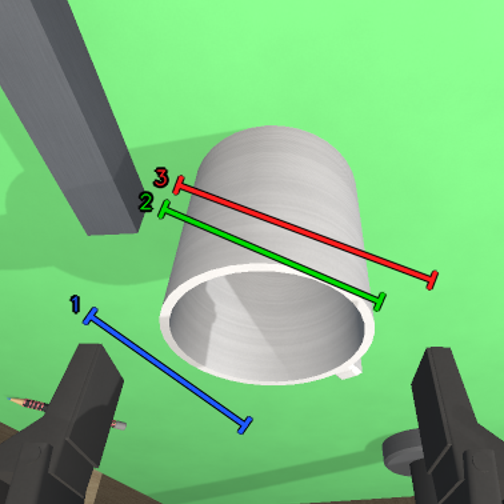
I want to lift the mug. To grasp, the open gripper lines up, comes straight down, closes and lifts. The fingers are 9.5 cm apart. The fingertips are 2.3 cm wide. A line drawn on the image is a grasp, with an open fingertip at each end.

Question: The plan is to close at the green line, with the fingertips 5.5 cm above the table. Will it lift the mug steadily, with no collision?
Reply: Yes
